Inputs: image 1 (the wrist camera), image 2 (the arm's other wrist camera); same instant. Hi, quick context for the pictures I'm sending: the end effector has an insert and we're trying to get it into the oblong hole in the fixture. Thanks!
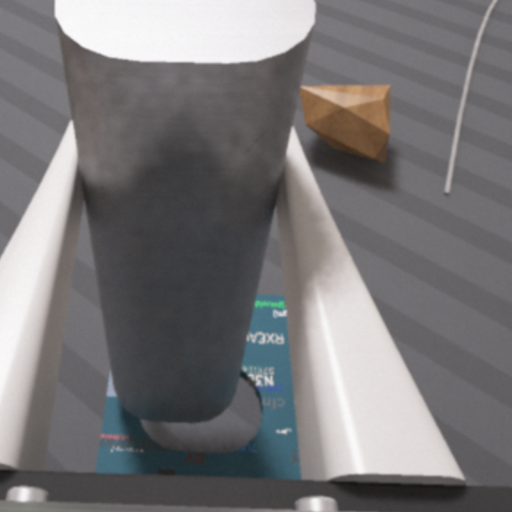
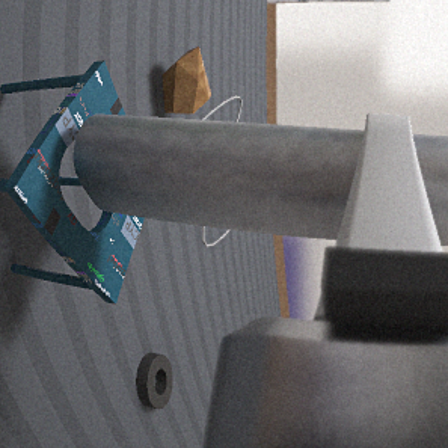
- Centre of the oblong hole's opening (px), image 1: [200, 404]
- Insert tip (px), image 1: [175, 375]
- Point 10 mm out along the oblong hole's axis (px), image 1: [200, 390]
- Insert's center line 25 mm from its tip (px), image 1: [176, 342]
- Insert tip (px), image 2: [103, 163]
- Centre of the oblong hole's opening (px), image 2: [89, 186]
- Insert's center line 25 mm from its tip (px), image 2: [155, 169]
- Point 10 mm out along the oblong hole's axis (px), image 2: [108, 187]
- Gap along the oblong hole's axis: 9.9 mm
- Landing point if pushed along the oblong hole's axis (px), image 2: [85, 163]
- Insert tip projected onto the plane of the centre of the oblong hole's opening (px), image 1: [175, 388]
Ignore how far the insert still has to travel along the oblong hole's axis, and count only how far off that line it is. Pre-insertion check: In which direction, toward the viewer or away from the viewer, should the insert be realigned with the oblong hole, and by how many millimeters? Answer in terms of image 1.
Toward the viewer, 5.2 mm
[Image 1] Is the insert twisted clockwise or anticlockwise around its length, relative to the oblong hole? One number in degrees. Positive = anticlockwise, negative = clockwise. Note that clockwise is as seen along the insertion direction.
+2
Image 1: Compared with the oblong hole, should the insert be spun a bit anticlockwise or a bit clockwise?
clockwise
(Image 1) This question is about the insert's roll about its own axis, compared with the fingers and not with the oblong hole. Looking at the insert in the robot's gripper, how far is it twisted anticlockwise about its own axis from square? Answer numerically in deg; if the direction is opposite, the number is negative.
0
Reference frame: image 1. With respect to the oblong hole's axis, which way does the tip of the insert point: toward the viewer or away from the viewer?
Away
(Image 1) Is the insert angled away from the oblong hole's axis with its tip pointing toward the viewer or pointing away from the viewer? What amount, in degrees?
Away, 4°
